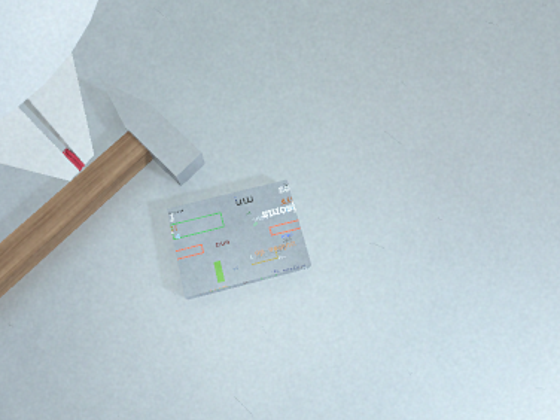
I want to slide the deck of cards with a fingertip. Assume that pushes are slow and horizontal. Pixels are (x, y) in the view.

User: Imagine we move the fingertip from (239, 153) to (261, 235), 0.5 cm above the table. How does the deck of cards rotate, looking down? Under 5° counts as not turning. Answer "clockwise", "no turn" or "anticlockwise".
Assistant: clockwise

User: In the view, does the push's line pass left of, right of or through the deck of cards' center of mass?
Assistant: Right of it

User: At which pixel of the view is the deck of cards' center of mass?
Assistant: (238, 238)

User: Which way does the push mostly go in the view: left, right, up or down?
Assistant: down
